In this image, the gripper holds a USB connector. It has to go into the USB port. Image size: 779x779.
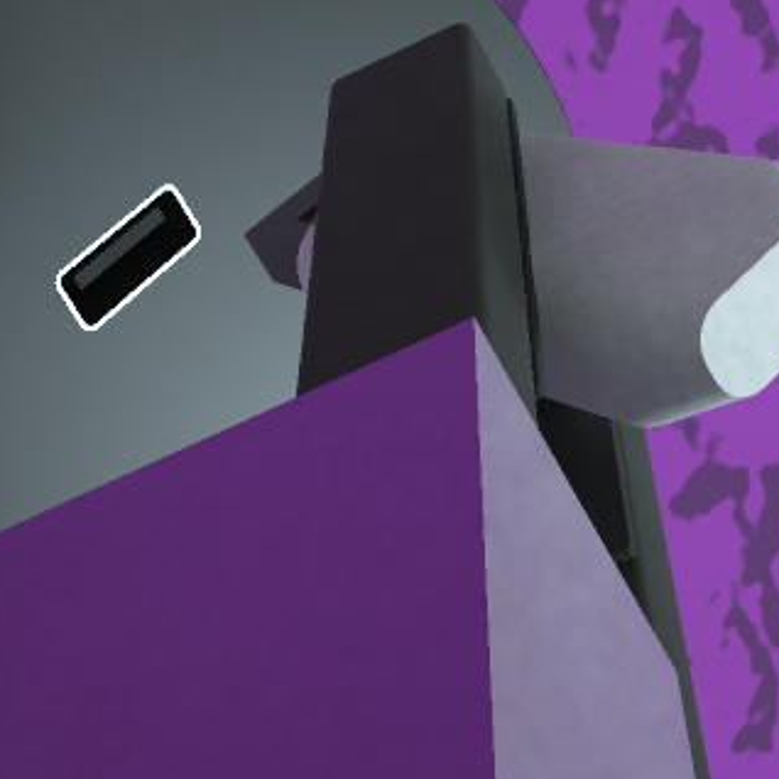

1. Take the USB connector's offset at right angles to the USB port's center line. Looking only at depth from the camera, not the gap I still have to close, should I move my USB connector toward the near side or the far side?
Toward the far side.
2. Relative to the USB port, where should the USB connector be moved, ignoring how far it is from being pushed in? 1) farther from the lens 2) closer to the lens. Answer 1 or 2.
1
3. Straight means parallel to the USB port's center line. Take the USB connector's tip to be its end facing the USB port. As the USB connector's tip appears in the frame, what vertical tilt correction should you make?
Tip tilted down
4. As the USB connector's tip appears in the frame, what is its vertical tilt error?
Tip tilted up
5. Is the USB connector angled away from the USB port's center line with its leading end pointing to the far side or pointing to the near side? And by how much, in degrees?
7 degrees to the far side
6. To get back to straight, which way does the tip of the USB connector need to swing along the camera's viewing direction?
Toward the camera
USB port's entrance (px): (129, 256)
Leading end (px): (320, 208)
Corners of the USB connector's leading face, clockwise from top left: (242, 233), (366, 135), (395, 184), (273, 284)
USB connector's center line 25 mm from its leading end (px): (497, 246)
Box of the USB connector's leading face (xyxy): [242, 135, 395, 284]
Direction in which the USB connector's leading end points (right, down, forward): [-0.50, 0.04, 0.86]
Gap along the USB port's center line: 29.7 mm
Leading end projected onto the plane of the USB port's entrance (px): (126, 185)
